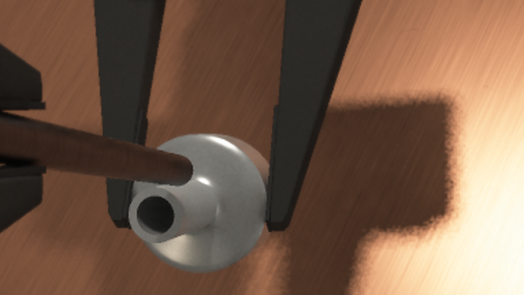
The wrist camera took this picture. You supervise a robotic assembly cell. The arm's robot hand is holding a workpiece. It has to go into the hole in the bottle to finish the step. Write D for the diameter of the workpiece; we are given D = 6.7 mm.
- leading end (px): (177, 170)
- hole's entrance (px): (155, 215)
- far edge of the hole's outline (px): (137, 218)
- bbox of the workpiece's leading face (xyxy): [162, 154, 193, 186]
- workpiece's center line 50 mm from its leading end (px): (90, 154)
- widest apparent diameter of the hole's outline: 39 px
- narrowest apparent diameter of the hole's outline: 37 px
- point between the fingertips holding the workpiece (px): (24, 137)
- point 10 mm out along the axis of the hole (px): (140, 219)
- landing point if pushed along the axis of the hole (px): (183, 169)

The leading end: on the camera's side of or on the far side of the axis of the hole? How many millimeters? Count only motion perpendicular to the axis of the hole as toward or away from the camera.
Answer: camera's side, 8.4 mm

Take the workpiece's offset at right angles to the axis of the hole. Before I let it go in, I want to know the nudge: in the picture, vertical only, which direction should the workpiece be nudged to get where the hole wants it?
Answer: Down

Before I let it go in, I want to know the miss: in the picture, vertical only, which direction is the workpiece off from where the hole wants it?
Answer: Up

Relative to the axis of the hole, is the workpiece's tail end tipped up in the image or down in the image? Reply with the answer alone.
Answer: up

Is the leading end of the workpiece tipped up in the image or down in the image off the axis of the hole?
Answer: down

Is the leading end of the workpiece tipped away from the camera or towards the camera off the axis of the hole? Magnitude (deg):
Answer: away, 1°

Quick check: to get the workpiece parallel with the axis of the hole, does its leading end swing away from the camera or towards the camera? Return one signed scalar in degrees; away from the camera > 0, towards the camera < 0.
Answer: -1
